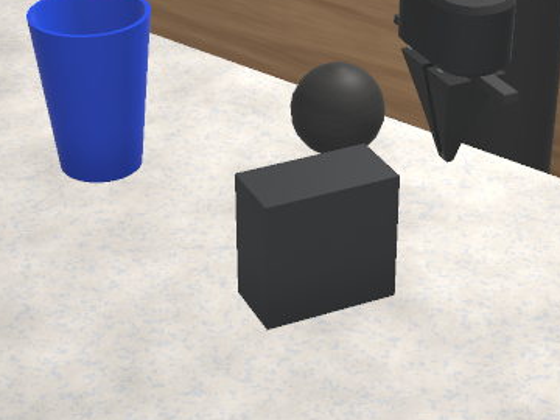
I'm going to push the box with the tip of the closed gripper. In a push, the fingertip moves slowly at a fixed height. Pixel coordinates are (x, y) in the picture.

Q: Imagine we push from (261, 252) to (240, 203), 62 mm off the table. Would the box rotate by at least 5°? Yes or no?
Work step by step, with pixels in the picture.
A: In the picture, it goes mostly up.
The center of mass is at (316, 235). Projected to the push's height, it's at (316, 205).
The push's line passes left of the center of mass.
Pushing up, left of the center of mass, turns it clockwise.
Answer: Yes
